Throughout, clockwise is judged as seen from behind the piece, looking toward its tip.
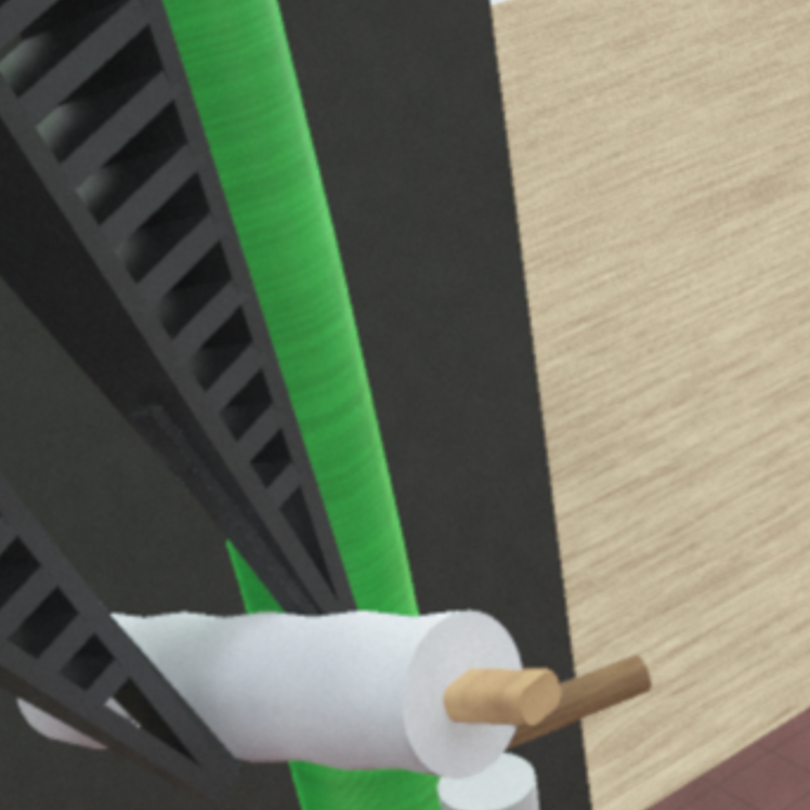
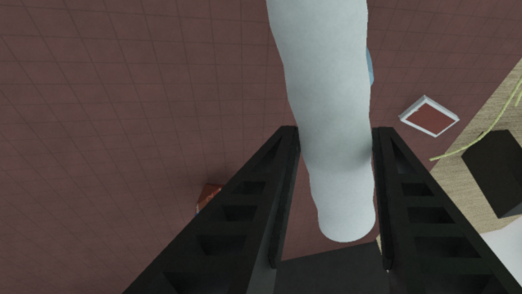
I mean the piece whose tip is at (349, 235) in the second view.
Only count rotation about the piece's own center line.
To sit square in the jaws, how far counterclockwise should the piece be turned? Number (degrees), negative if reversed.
-17
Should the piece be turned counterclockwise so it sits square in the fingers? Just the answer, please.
No
